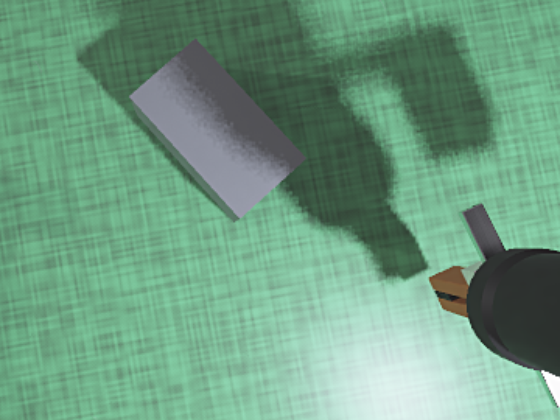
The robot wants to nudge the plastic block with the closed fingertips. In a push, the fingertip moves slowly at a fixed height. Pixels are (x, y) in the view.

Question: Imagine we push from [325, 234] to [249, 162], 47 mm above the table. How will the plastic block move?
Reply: It slides along with almost no turn.
